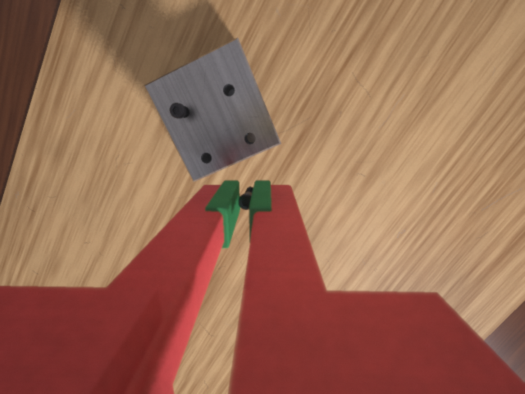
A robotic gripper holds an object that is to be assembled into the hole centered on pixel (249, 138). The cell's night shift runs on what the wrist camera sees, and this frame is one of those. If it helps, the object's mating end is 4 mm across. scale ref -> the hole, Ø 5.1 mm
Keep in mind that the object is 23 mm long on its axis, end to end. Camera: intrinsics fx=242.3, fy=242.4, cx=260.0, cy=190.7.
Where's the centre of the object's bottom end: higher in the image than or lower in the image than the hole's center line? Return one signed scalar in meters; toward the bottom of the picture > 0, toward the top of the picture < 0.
0.024
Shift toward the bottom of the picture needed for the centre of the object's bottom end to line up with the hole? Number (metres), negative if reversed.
-0.024
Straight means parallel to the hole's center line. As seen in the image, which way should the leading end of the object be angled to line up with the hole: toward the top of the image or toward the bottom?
top
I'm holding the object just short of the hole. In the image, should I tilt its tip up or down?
Up
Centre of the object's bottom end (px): (250, 190)
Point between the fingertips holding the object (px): (247, 195)
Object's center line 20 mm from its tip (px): (246, 200)
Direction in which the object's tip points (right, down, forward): [0.04, -0.20, 0.98]
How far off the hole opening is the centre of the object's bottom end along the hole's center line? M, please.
Hard to tell when looking along the axis: probably 0.000 to 0.009 m. A look from the side would help.
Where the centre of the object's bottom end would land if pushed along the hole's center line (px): (250, 190)
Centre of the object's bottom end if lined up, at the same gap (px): (249, 138)
